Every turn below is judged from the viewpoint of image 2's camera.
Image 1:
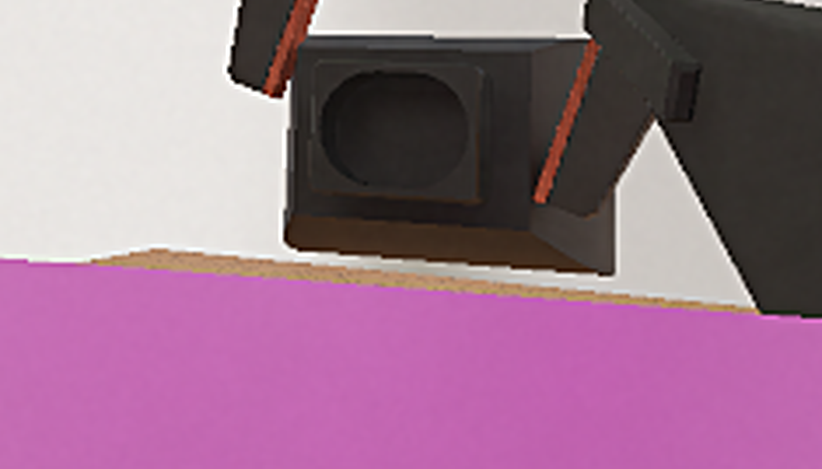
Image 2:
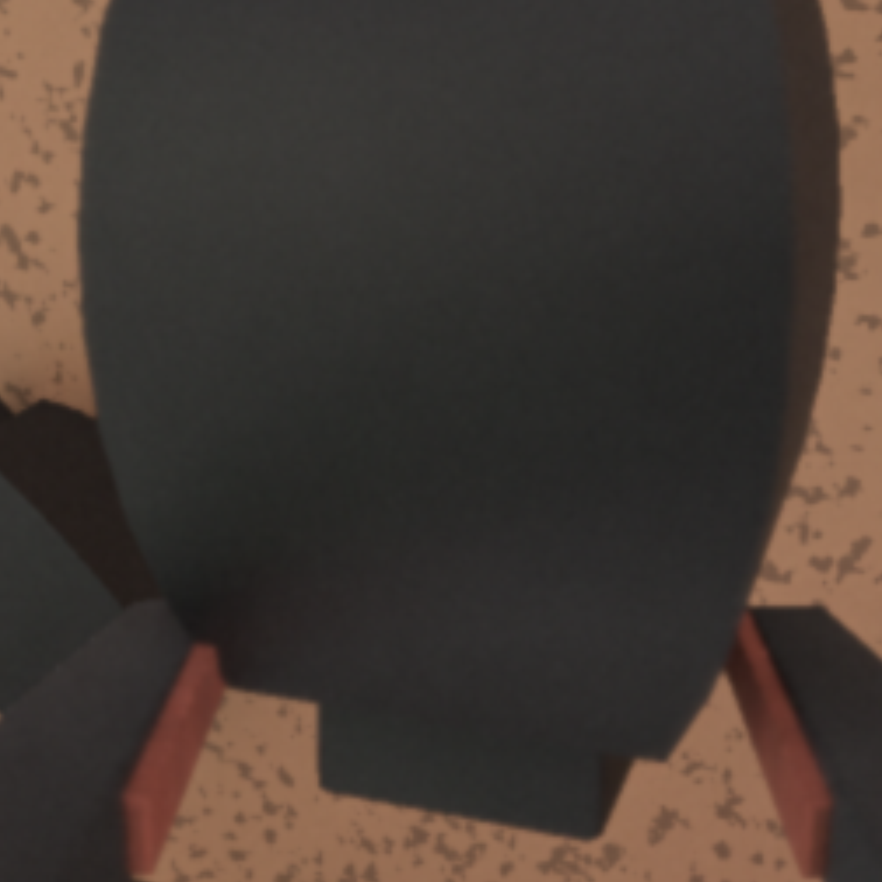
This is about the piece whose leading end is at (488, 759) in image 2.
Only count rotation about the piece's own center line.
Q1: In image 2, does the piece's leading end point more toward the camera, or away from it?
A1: away
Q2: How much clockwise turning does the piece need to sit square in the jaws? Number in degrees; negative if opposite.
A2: -18.4
